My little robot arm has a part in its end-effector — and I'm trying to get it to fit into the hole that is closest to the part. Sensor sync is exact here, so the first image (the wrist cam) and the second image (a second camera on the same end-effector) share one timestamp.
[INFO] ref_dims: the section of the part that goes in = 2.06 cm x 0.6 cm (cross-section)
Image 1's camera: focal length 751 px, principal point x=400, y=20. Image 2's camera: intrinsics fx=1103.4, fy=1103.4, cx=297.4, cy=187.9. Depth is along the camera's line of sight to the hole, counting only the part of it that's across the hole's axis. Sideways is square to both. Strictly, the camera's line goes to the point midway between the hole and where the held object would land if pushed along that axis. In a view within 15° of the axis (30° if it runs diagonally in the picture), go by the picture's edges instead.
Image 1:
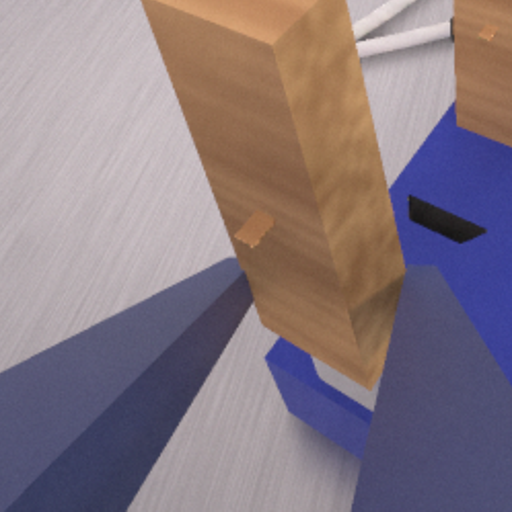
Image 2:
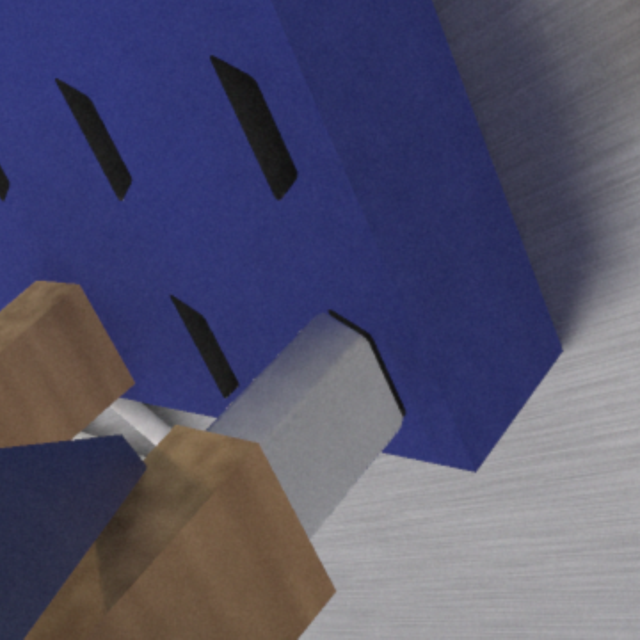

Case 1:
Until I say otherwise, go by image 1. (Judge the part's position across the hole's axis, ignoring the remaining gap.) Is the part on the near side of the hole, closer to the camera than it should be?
Yes
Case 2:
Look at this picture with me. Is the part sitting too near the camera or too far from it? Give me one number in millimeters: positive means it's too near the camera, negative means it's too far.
+10.0 mm
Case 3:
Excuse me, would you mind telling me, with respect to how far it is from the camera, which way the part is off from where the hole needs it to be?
Too near the camera
